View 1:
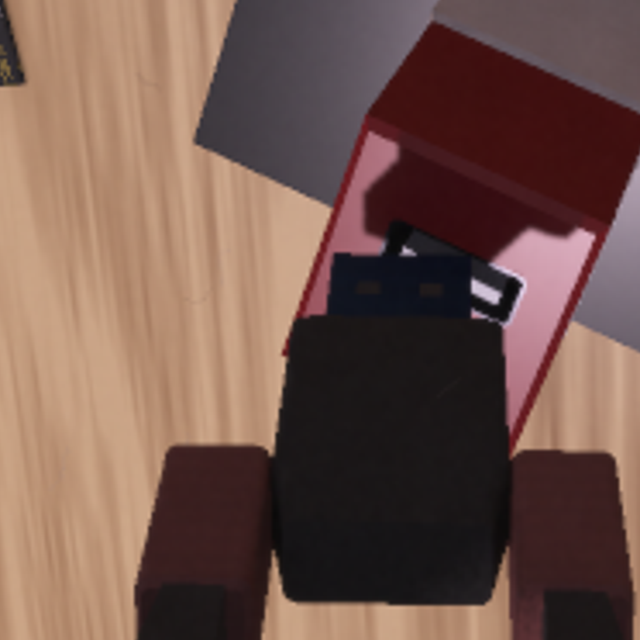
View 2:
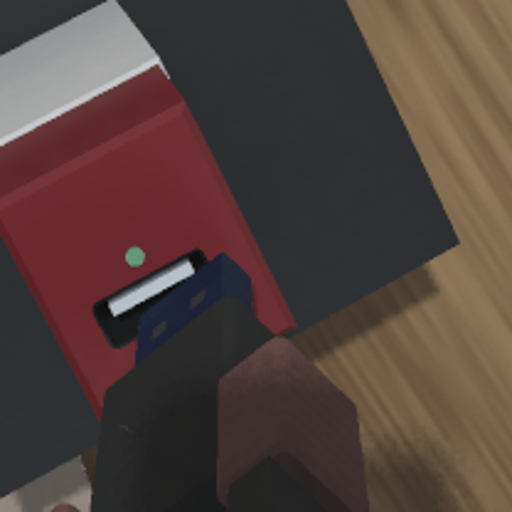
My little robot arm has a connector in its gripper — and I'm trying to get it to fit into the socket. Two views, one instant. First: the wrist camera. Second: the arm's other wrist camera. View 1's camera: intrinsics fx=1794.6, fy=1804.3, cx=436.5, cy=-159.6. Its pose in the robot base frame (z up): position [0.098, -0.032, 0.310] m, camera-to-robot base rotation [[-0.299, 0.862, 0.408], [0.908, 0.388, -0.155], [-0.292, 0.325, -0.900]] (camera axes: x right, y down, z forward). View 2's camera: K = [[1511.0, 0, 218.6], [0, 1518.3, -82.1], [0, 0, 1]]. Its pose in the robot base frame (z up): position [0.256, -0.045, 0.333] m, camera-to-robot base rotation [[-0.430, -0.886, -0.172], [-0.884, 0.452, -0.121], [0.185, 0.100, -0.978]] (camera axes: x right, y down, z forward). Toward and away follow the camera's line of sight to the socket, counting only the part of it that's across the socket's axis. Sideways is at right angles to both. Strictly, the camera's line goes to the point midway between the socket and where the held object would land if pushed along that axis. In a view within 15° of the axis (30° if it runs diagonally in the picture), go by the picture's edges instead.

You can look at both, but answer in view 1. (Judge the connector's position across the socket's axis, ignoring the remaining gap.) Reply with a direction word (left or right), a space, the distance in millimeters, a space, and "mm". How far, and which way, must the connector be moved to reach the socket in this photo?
right 3.7 mm
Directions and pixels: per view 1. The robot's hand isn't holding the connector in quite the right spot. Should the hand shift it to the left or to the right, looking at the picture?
It should shift it to the right.
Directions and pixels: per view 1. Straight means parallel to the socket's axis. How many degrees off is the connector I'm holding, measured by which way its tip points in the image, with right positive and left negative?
-14.4°
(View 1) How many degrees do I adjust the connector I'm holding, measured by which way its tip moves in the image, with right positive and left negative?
14.4°
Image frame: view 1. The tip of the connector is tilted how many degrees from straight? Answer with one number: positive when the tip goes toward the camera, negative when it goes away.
-8.4°
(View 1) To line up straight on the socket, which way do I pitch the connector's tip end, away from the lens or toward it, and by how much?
Toward the lens, 8.4°
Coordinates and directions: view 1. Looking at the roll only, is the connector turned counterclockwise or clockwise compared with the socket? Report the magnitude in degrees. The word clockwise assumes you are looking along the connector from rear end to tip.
17.6° counterclockwise
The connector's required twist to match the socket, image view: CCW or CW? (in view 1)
CW
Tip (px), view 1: [401, 275]
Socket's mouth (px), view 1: [450, 272]
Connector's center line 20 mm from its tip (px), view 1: [394, 418]
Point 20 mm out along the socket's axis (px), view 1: [378, 410]
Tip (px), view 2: [194, 297]
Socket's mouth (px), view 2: [156, 298]
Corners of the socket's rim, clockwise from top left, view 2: [93, 307], [199, 249], [219, 290], [114, 347]
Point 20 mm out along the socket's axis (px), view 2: [187, 373]
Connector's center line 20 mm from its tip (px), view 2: [190, 419]
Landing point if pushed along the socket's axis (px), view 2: [188, 285]
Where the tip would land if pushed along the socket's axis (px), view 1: [414, 252]
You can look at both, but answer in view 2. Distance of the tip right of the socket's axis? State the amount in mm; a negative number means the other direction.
3.7
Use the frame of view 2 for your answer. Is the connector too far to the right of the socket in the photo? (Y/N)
Y
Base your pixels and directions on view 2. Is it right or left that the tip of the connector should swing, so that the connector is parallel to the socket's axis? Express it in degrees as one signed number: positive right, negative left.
-14.9
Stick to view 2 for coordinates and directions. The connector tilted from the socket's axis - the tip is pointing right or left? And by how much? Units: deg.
14.9° right
